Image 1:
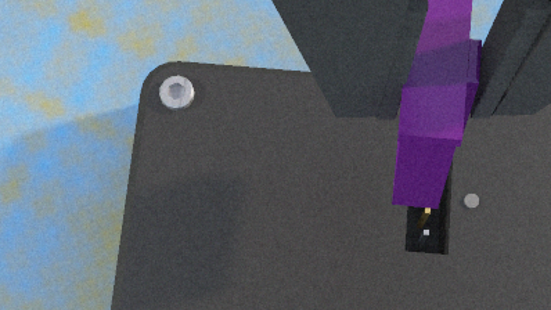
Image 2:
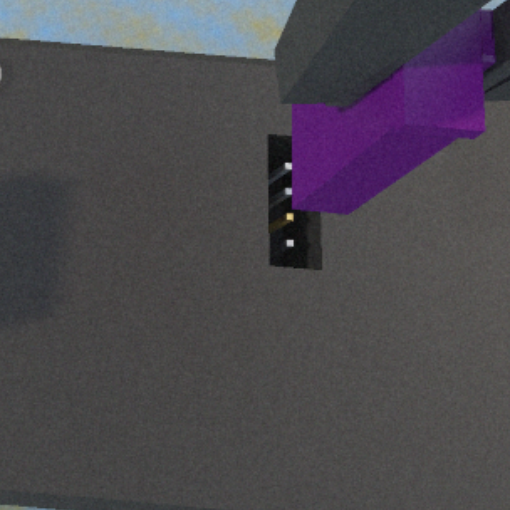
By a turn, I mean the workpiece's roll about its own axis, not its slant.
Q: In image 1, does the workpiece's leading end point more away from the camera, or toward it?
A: away
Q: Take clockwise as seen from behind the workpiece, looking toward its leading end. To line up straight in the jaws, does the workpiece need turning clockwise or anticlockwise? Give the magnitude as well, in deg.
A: anticlockwise, 7°
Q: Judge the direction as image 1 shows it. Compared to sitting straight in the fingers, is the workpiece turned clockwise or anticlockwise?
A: clockwise
